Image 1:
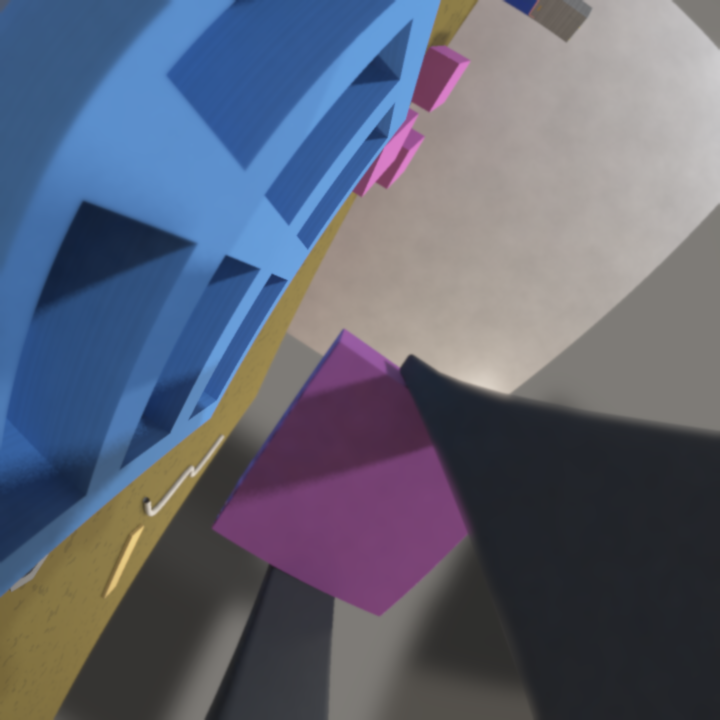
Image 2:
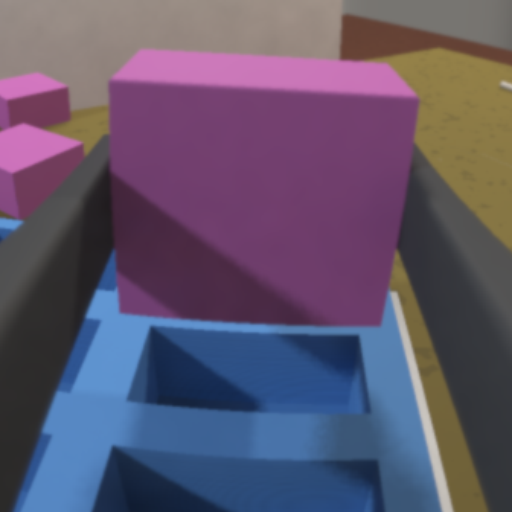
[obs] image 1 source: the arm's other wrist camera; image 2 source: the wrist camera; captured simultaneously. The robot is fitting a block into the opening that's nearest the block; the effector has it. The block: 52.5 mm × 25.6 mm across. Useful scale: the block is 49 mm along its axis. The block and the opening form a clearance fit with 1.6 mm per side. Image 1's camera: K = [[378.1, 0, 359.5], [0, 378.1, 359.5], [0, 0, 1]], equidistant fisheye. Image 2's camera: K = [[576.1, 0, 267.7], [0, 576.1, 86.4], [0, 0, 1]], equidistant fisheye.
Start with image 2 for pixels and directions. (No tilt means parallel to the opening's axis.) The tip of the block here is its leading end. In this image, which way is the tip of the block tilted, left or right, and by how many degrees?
Left, 2 degrees
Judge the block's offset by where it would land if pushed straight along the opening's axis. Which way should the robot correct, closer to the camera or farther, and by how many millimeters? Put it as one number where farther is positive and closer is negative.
+1.6 mm
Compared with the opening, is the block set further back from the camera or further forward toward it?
Further forward
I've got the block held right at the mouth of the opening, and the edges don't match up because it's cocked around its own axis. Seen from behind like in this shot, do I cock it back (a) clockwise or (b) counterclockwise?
a
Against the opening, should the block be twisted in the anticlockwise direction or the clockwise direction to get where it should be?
clockwise
